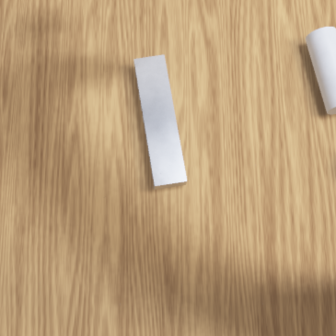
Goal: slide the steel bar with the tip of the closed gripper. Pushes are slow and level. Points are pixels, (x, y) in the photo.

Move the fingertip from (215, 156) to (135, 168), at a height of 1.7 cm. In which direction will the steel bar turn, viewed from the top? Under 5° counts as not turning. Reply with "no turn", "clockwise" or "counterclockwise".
clockwise
